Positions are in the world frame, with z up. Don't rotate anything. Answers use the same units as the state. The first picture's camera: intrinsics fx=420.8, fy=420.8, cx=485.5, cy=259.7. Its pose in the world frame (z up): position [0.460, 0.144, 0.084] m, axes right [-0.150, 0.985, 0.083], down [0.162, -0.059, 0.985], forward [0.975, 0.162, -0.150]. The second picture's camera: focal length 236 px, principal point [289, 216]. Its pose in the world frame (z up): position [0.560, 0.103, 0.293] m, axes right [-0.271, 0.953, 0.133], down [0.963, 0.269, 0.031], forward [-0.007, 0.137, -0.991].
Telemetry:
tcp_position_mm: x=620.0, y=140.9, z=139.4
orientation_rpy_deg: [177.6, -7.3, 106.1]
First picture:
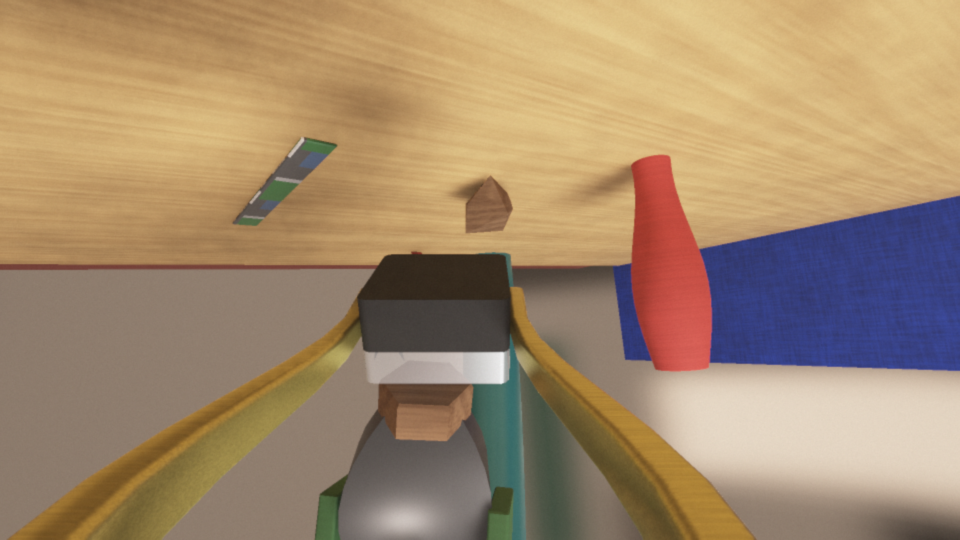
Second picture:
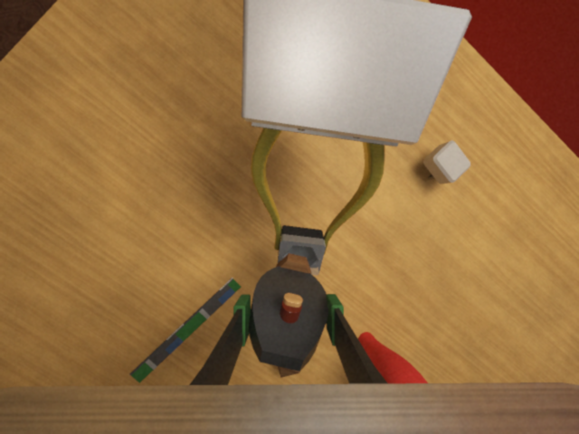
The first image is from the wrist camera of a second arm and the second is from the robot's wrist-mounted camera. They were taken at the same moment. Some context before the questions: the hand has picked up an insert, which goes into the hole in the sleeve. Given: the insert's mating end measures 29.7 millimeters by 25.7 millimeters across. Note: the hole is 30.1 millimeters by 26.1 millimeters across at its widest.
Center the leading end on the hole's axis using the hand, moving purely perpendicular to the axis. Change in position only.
x=-0.8, y=5.5, z=0.4
